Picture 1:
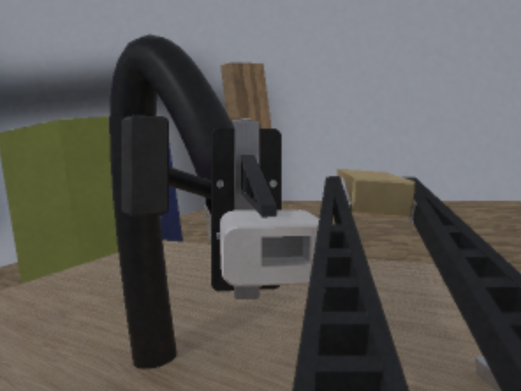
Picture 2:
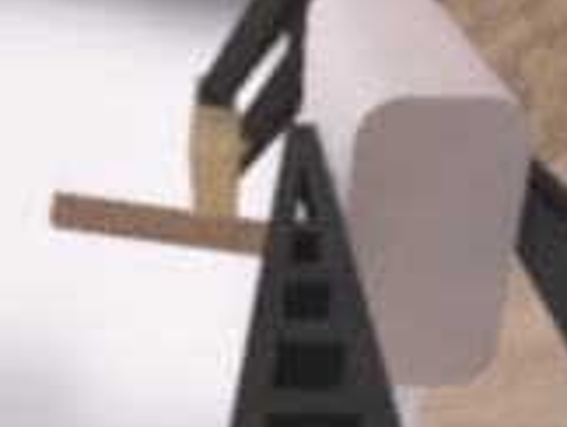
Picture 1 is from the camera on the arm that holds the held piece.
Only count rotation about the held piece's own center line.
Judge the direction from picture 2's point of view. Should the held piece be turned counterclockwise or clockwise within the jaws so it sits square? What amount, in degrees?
clockwise, 4°
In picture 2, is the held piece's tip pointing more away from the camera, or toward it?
toward
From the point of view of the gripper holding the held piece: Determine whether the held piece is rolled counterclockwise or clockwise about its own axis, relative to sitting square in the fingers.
clockwise
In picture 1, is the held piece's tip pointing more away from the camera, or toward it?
away
